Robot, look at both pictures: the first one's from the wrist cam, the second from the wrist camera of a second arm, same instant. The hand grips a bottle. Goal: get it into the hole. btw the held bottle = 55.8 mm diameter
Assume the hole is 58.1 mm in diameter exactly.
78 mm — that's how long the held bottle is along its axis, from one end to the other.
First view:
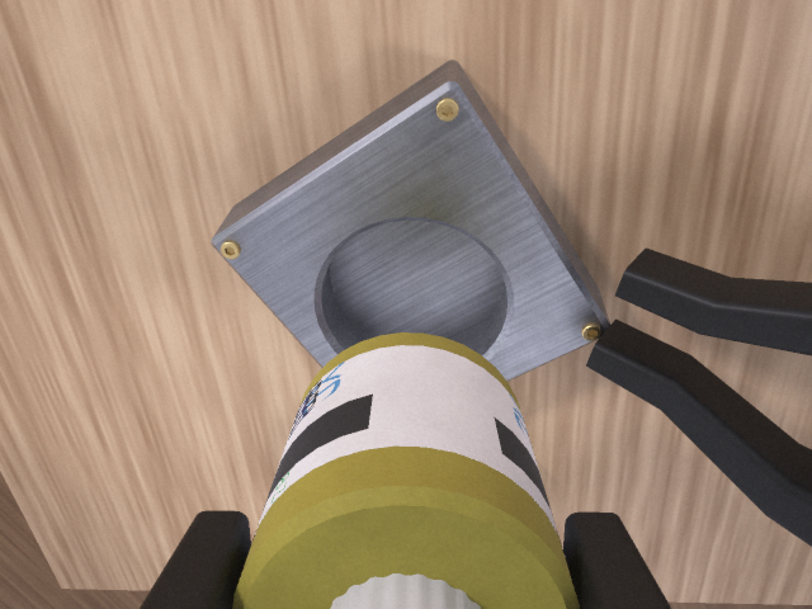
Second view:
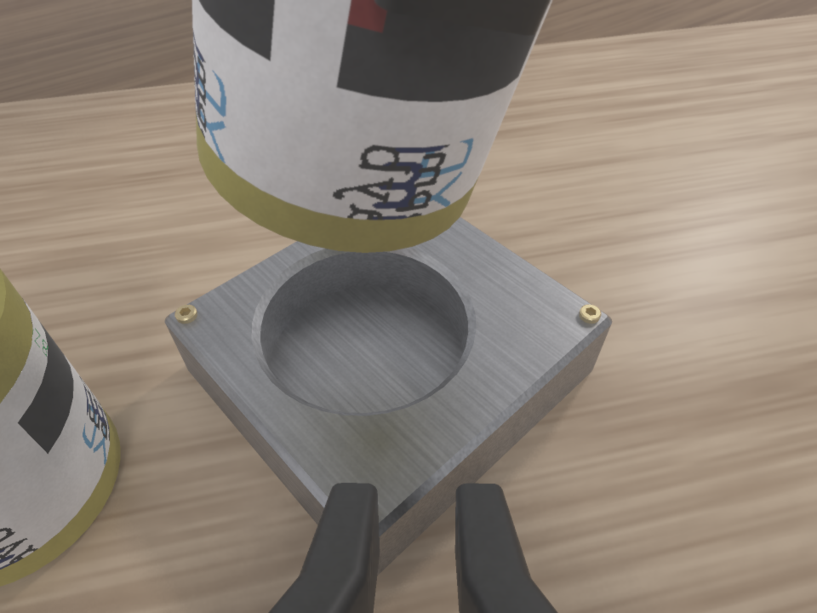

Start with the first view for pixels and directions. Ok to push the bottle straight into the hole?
Not yet. Tilt the bottle's back end 14 deg further from the camera, pivoting on its leading end. Shift the bottle 2 mm to the left and 2 mm nearer to the camera. Then guide it straight in.
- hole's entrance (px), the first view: x=413, y=308
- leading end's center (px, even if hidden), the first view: x=409, y=435
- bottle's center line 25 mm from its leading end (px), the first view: x=408, y=493
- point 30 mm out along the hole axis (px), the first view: x=406, y=367
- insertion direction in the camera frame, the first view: [0.08, -0.53, 0.84]
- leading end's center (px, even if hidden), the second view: x=339, y=161
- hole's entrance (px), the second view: x=364, y=318
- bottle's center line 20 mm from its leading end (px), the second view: x=356, y=73
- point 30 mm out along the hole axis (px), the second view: x=357, y=238
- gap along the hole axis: 54 mm
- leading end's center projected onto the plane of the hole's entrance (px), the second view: x=356, y=325
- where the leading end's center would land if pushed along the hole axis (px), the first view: x=420, y=315
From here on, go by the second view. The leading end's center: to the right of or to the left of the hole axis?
left
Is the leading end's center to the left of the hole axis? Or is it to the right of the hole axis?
left
